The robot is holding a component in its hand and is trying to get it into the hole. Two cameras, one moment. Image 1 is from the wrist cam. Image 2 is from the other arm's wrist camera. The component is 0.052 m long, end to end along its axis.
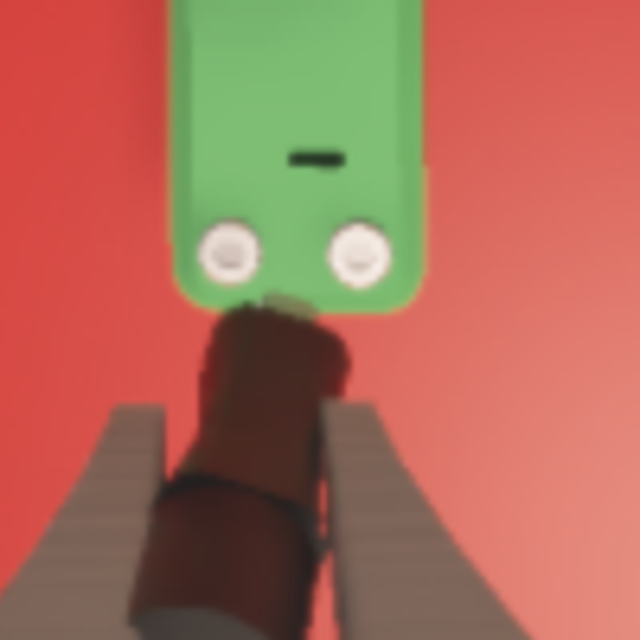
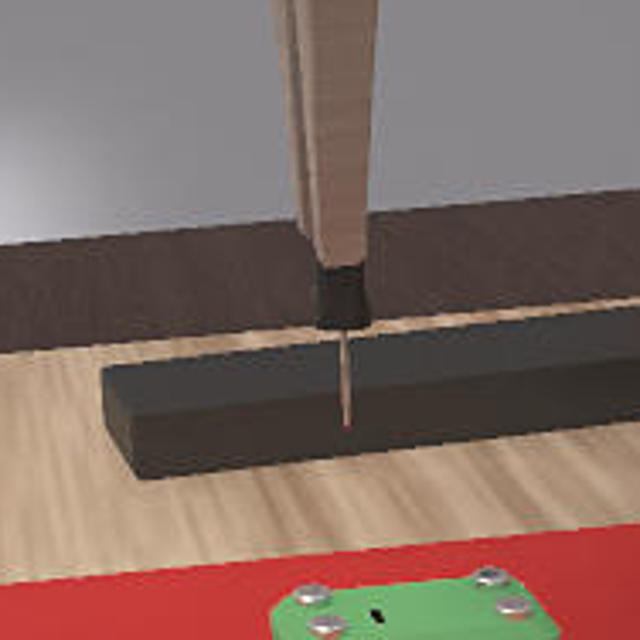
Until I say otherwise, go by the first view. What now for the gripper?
Roll the component 17° counterclockwise, as seen from its rear end. Shift the component 2.9 mm toward the top of the picture. Then push it straight in.
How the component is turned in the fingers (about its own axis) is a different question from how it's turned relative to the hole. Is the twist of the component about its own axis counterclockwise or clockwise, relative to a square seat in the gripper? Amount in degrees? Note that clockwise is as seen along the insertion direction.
Hard to tell from this view: somewhere between 36° clockwise and 6° clockwise. A closer look or another angle would help.
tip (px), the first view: [291, 299]
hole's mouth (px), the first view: [316, 159]
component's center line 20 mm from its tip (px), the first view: [266, 408]
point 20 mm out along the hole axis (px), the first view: [298, 230]
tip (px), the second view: [347, 425]
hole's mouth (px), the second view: [377, 616]
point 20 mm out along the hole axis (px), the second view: [372, 469]
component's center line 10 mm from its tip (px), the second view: [344, 348]
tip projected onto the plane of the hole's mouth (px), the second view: [355, 618]
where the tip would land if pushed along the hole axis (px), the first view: [316, 196]
